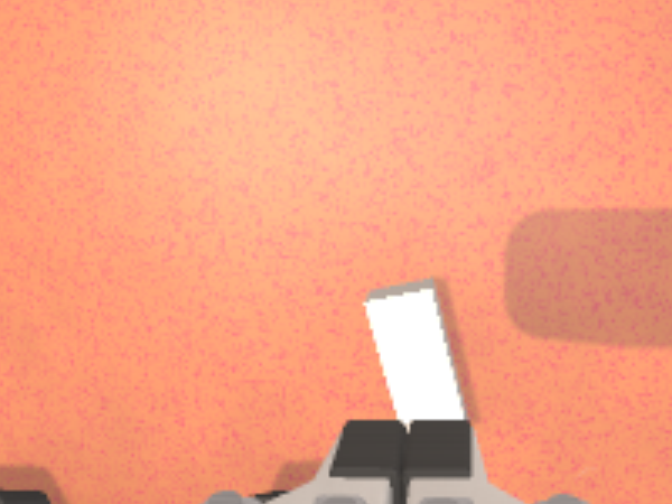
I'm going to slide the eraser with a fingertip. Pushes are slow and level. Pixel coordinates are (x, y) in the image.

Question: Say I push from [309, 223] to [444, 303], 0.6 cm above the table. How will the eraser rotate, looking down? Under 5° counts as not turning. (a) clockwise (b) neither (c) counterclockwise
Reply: a
